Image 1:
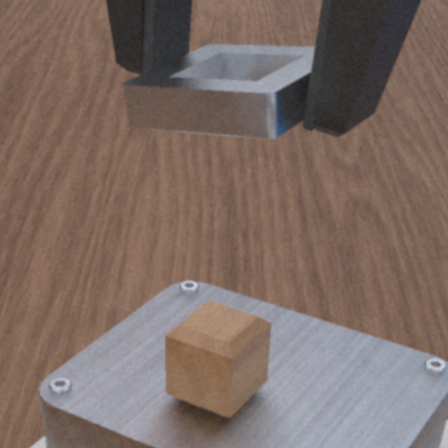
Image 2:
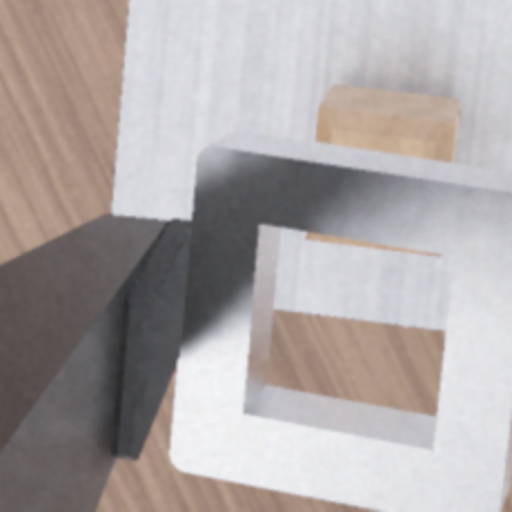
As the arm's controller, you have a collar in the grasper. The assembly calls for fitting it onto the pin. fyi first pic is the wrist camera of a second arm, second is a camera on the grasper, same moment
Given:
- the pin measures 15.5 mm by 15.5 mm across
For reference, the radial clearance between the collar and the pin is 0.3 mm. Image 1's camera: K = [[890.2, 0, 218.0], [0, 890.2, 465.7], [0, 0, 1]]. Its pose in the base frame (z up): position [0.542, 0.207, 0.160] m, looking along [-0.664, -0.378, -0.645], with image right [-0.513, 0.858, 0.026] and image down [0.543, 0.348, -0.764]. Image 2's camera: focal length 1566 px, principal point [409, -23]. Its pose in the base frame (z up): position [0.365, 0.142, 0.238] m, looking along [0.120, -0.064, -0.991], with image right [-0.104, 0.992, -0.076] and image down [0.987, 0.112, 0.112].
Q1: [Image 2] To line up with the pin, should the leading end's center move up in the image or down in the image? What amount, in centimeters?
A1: 0.04 cm up
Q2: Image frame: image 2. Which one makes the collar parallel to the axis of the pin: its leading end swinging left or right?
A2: left
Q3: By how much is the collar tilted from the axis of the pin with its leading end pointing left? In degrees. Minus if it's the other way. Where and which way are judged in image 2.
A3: -8
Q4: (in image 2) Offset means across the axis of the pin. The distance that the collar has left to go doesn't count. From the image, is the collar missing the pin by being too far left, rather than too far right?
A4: No
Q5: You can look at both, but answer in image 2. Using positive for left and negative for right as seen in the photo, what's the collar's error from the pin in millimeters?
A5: -3.0 mm
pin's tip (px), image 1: [219, 320]
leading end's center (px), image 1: [240, 109]
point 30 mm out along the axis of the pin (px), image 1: [223, 173]
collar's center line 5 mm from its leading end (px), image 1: [238, 77]
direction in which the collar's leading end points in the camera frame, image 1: [0.09, 0.80, 0.59]
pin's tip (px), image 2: [378, 186]
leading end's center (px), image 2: [366, 311]
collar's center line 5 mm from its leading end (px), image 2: [351, 330]
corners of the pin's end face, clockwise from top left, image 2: [332, 129], [435, 141], [424, 242], [321, 230]
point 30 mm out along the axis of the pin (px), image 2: [346, 265]
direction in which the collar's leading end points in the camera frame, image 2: [0.21, -0.10, 0.97]
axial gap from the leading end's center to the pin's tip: 4.17 cm
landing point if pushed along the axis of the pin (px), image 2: [404, 190]
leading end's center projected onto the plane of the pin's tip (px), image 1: [232, 325]
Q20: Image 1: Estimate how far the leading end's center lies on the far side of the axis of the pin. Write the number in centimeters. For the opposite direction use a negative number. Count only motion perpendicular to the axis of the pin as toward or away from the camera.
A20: -0.16
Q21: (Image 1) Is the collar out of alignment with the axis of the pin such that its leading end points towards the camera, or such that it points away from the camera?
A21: towards
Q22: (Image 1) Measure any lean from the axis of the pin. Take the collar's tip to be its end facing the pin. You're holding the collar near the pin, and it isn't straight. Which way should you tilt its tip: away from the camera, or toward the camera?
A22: away
